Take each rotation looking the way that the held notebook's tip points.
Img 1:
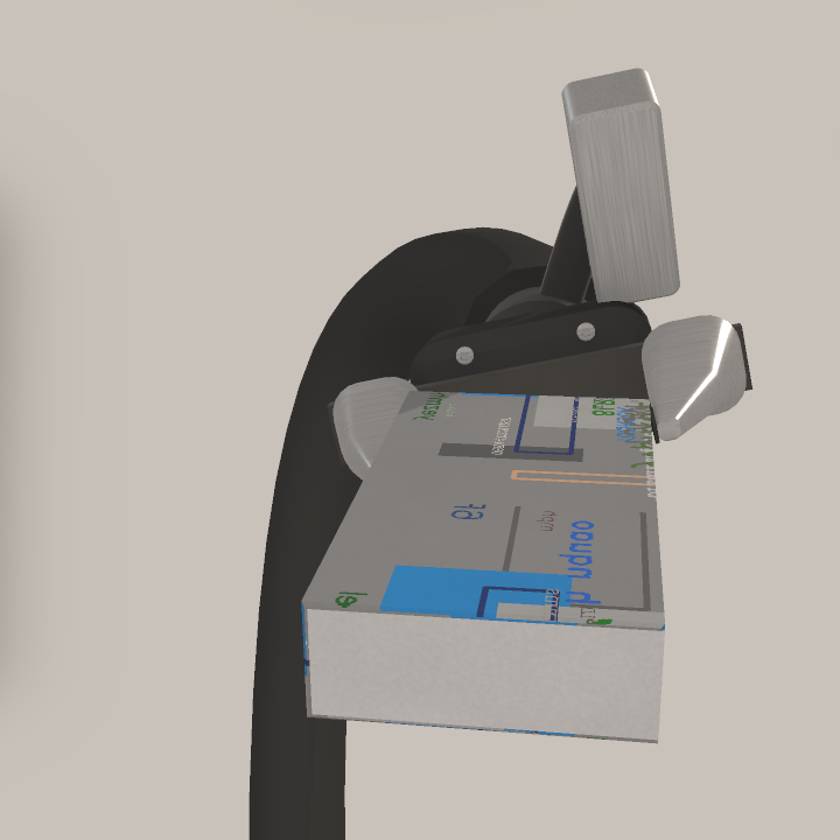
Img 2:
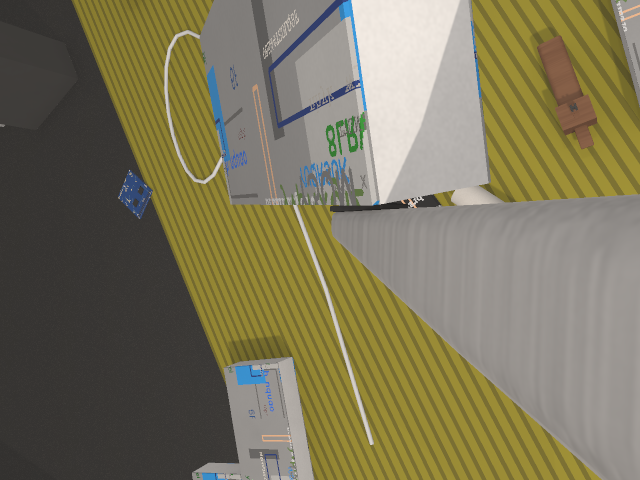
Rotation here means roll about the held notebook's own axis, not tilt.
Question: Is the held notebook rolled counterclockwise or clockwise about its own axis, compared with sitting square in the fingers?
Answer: counterclockwise
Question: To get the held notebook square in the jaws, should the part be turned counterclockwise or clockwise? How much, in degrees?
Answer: 12.6° clockwise
